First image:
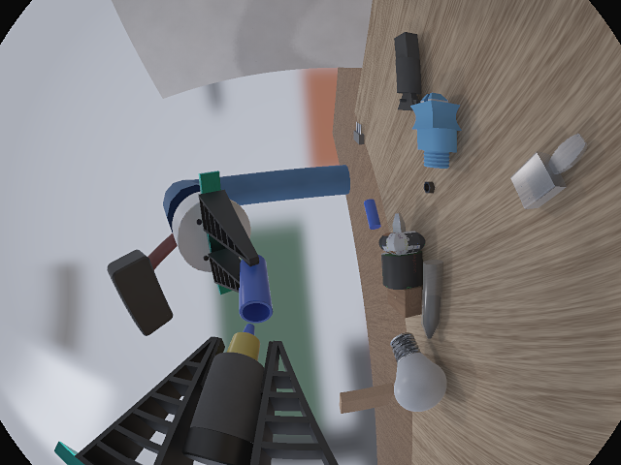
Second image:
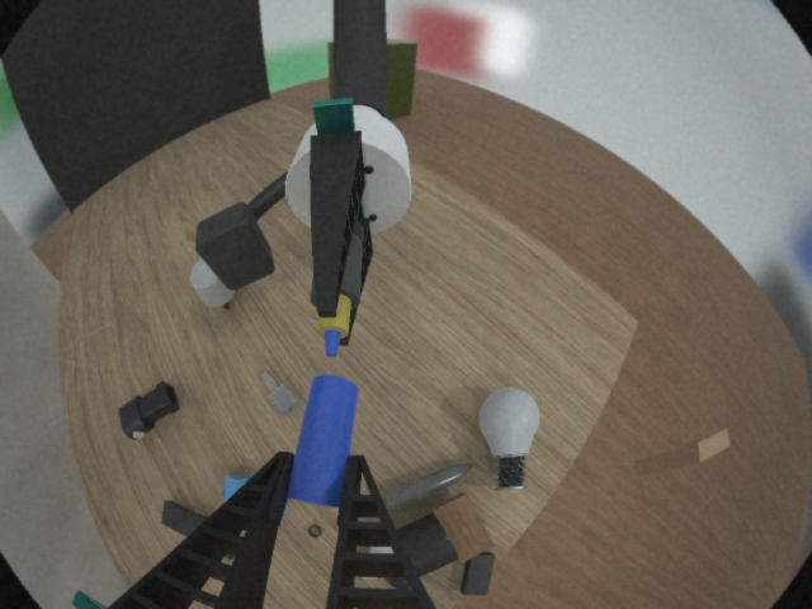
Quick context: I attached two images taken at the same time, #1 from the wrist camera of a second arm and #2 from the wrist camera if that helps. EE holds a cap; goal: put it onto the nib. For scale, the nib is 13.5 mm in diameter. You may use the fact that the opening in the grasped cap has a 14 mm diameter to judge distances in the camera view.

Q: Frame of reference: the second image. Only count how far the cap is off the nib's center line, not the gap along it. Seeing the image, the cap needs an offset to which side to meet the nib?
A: The left
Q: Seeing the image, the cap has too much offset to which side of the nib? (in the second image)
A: The right
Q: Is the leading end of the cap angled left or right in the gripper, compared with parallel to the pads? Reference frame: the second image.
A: Right
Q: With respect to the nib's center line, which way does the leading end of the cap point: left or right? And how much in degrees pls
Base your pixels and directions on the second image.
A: Right, 8.9 deg
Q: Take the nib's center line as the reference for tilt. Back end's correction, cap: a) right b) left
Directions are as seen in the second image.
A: a
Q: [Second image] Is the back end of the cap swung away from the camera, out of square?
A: No
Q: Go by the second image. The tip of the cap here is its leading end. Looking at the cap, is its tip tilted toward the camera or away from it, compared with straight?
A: away
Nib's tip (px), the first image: (250, 326)
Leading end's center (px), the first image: (256, 312)
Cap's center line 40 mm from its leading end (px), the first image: (253, 266)
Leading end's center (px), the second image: (335, 386)
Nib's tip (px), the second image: (331, 355)
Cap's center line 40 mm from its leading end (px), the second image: (315, 497)
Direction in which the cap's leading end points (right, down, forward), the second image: [0.05, -0.73, 0.68]
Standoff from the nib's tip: 12 mm
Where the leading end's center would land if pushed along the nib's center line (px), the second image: (336, 355)
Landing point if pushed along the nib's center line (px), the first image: (251, 329)
